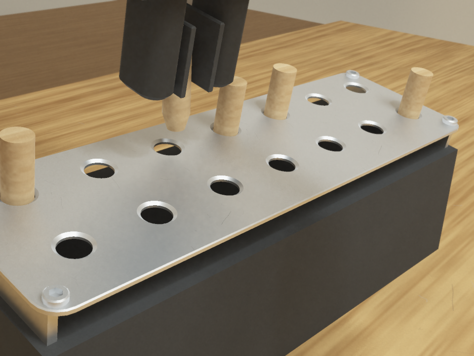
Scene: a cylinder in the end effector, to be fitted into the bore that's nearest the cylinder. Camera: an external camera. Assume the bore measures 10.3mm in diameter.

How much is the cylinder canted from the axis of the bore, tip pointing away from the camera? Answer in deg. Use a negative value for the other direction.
-2
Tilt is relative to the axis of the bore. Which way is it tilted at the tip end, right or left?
right
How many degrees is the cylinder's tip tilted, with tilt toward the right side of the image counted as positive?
6°
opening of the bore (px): (167, 146)
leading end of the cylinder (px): (175, 127)
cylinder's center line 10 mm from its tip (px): (176, 102)
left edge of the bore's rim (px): (153, 144)
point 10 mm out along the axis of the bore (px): (170, 122)
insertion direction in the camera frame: [-0.16, 0.85, 0.51]
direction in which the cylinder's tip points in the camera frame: [-0.06, 0.87, 0.49]
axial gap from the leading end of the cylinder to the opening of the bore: 8.4 mm
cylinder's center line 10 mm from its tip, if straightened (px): (179, 102)
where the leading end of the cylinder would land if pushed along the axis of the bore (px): (173, 148)
